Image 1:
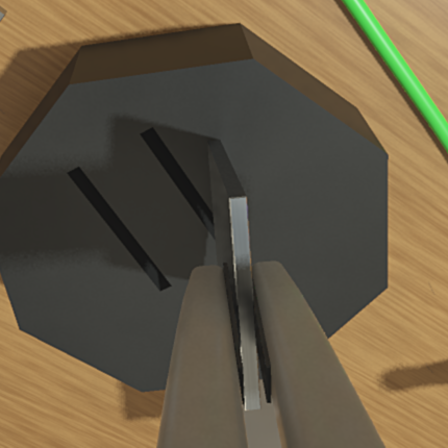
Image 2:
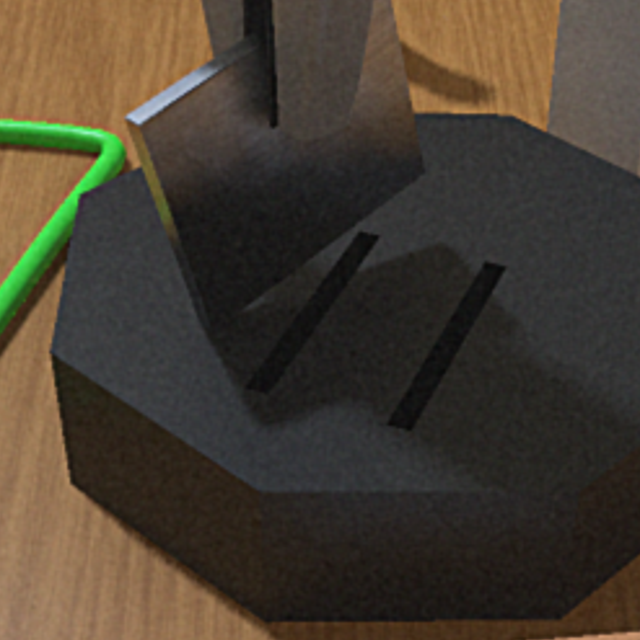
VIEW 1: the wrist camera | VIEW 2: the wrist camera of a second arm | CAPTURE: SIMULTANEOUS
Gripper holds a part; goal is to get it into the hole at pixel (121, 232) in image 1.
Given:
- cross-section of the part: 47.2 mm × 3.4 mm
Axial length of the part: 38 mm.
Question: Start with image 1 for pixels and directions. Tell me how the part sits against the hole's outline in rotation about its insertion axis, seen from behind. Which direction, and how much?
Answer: Clockwise, 26 degrees
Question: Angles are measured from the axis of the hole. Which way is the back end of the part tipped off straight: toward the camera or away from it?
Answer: The back end is tipped toward the camera.
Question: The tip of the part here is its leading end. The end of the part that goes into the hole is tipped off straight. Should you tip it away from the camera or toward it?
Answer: toward
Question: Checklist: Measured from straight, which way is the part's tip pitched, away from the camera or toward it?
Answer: The tip is pitched 14° away from the camera.
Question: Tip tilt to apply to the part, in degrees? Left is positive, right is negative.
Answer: -2°
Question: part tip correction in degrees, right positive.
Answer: 2
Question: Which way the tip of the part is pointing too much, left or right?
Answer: It points too much to the left.
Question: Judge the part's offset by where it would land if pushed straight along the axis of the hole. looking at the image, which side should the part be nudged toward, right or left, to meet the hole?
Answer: left
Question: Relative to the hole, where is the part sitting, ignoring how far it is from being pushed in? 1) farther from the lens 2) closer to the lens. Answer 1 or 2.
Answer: 2
